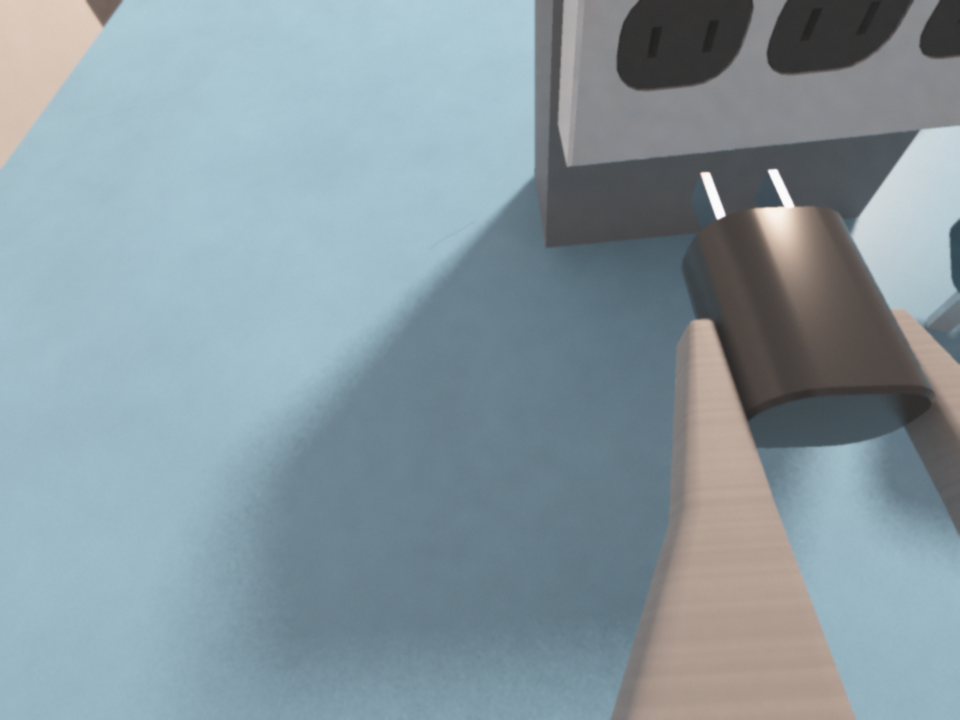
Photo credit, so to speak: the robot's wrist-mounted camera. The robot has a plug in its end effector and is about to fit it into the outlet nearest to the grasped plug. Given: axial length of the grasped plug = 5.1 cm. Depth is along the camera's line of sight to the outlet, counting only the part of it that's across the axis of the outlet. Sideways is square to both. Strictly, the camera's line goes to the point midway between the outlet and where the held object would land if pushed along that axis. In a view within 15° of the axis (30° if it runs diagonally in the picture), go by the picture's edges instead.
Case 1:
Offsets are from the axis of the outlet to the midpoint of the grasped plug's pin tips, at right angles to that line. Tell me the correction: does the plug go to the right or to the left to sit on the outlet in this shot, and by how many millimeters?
To the right, 2.7 millimeters
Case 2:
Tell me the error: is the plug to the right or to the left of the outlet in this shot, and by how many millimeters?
To the left, 2.7 millimeters
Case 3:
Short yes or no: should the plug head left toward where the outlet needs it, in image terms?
No
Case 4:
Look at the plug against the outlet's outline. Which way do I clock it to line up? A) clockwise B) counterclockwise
B
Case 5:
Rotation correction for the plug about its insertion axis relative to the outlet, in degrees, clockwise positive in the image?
-3.1
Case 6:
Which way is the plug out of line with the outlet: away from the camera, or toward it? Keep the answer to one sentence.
It is out of line away from the camera.
